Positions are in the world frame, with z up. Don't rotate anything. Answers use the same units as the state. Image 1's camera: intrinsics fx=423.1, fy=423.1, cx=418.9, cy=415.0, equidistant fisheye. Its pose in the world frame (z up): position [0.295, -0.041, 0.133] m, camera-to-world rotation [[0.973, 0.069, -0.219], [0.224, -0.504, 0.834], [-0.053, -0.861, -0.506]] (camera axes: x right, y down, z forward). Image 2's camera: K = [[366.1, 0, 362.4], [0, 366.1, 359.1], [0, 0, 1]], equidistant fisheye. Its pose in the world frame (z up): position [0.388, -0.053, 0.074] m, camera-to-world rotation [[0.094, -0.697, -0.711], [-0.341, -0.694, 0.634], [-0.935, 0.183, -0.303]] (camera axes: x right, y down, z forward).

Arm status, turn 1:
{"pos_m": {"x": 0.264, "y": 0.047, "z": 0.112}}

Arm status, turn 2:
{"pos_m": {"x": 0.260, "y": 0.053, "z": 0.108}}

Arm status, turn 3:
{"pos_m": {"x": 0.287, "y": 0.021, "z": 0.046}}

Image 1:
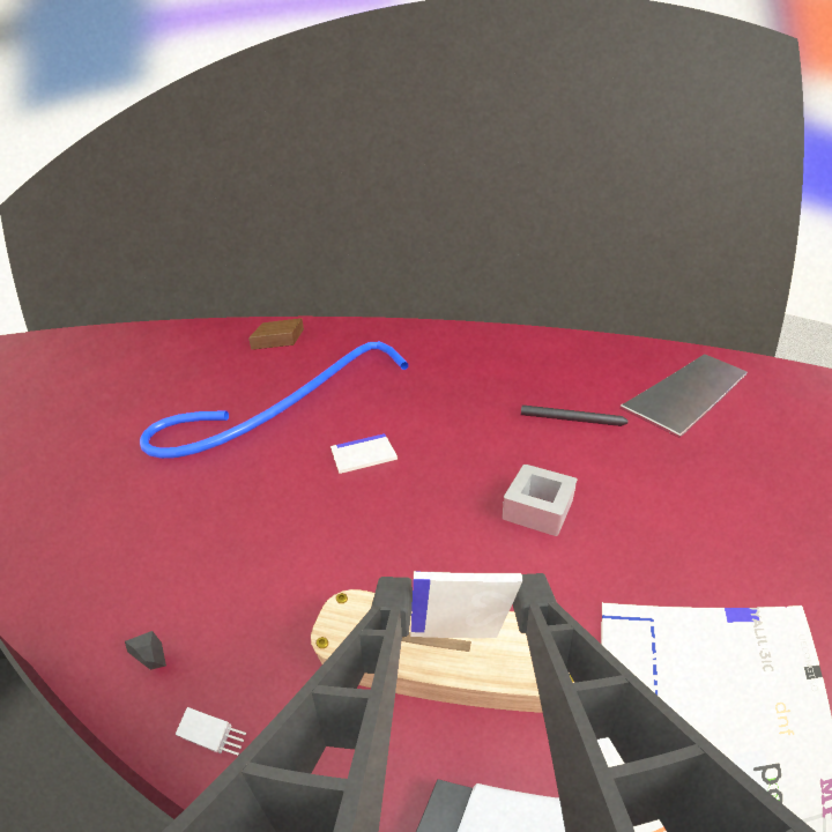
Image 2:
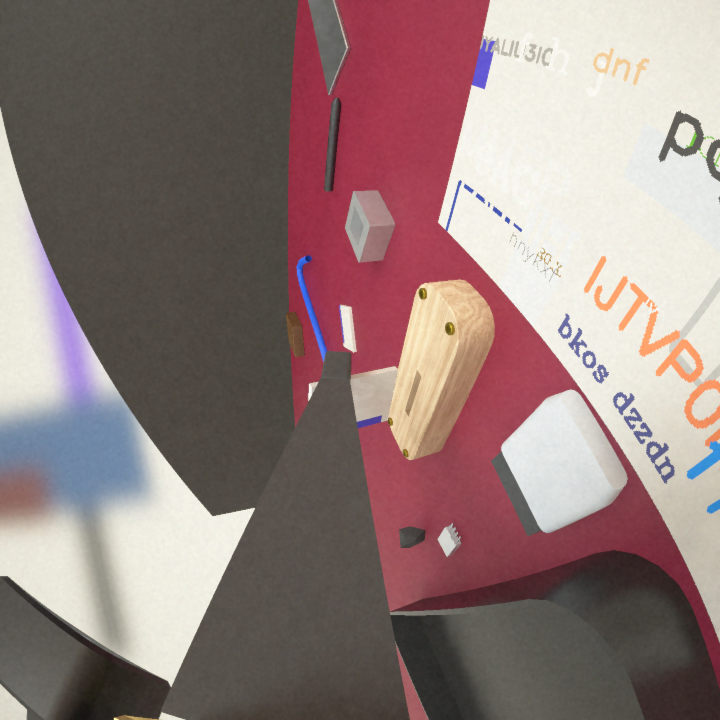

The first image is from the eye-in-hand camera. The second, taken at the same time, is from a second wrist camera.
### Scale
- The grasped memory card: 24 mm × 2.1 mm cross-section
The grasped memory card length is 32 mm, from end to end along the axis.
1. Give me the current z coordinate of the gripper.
0.046
